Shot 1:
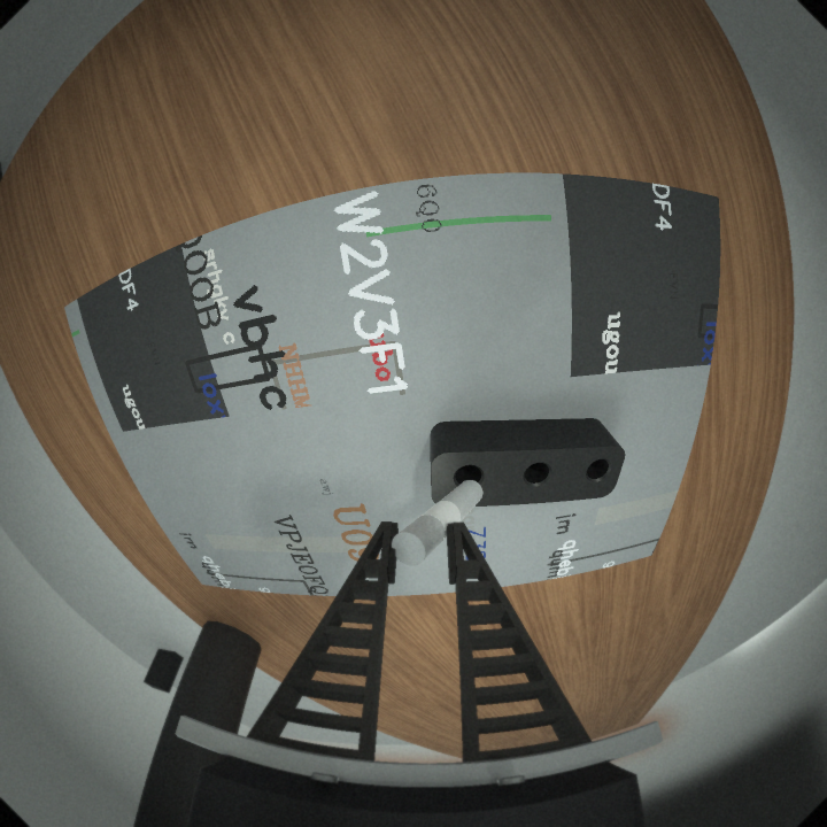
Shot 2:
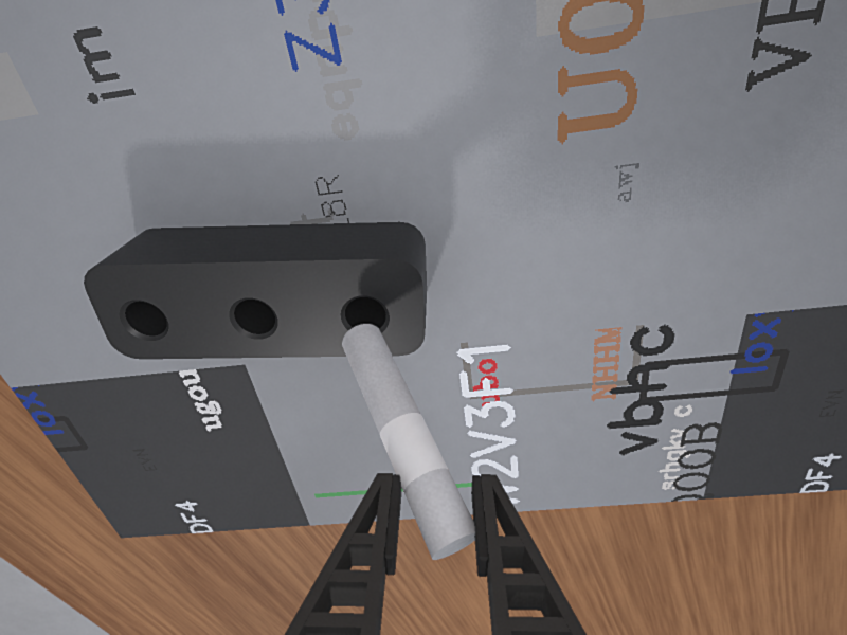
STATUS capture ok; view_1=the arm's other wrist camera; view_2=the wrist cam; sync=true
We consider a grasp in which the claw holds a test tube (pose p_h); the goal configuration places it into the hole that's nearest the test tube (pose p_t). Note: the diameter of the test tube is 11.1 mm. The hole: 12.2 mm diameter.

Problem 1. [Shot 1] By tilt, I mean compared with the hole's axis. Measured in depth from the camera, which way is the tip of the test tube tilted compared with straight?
Away from the camera

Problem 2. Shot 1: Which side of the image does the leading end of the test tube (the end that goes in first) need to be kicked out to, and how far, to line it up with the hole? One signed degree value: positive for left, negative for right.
21°

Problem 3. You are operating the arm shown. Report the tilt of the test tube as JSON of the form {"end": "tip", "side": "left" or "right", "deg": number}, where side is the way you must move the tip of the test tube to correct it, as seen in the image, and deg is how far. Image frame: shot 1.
{"end": "tip", "side": "left", "deg": 21}
